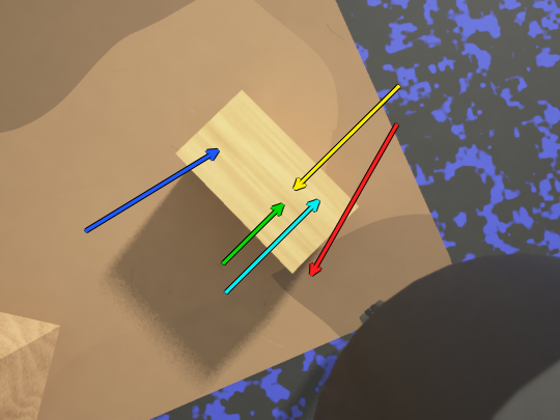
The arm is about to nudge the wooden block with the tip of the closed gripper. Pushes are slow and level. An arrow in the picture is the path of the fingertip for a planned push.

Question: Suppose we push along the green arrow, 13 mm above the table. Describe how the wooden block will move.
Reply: It slides, and turns counterclockwise by about 25° (seen from above).
